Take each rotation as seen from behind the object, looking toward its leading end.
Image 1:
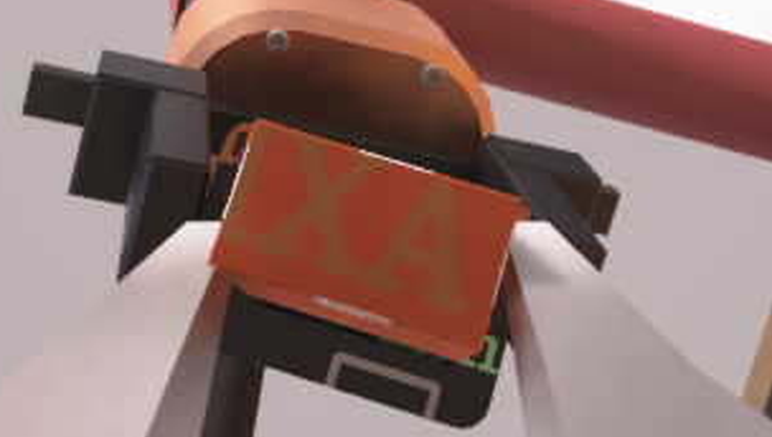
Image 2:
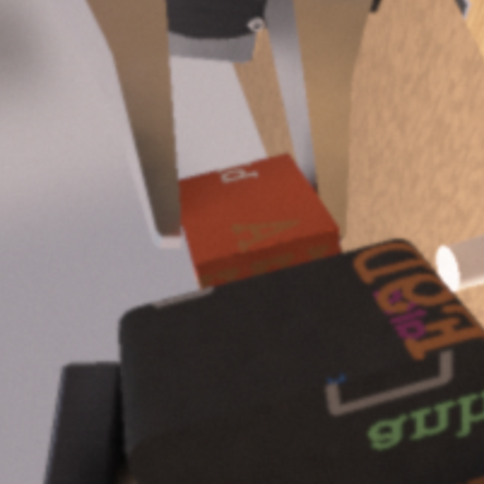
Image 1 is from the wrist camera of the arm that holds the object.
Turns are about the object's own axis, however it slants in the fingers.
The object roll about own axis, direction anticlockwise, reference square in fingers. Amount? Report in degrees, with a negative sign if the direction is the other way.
-17
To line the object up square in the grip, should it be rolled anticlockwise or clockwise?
Anticlockwise
